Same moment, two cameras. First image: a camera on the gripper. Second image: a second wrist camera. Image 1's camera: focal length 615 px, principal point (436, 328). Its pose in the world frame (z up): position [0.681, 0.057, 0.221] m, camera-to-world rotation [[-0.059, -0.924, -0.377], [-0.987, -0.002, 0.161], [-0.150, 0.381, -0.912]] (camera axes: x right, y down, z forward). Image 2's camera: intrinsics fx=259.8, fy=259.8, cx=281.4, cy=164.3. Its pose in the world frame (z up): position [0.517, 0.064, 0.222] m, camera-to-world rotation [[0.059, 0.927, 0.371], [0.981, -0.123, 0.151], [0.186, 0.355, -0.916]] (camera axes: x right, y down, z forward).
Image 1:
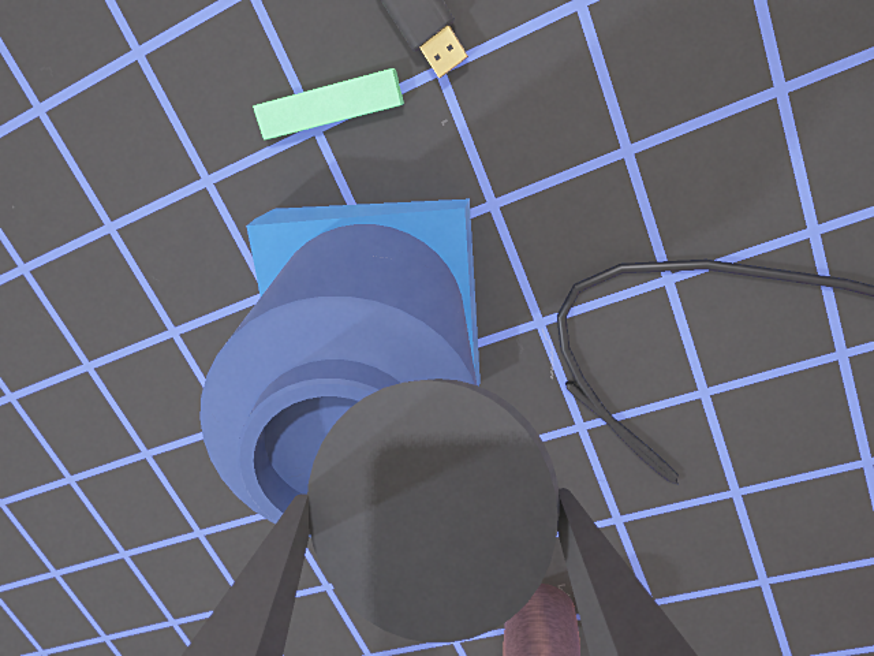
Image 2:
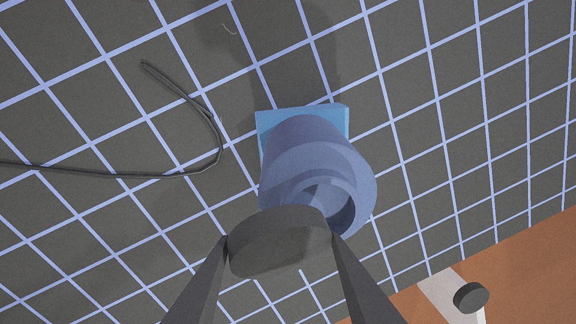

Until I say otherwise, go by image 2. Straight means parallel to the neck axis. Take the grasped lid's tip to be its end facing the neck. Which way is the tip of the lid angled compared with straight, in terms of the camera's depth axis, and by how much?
Toward the camera, 27°
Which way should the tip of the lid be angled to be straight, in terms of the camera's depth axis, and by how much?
Away from the camera, 27°
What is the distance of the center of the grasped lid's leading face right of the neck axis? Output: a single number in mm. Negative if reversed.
-25
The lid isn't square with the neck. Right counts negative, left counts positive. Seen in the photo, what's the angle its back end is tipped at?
-10°
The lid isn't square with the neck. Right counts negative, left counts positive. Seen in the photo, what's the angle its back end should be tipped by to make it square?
10°
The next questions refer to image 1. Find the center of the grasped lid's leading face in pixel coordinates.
(439, 497)
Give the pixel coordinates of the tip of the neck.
(333, 466)
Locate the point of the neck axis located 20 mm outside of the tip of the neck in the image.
(320, 523)
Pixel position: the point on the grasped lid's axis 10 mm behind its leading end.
(428, 508)
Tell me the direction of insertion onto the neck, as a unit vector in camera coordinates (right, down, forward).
[-0.02, -0.37, 0.93]
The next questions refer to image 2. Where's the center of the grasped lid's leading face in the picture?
(277, 234)
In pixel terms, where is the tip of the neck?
(321, 213)
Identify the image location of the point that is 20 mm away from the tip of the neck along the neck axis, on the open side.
(328, 236)
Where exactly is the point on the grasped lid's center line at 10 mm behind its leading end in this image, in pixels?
(282, 252)
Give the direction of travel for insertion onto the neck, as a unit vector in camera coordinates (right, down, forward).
[-0.02, -0.37, 0.93]
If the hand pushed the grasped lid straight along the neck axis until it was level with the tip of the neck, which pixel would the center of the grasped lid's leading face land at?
(277, 217)
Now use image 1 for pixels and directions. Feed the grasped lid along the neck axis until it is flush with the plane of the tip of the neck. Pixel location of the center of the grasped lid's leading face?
(438, 457)
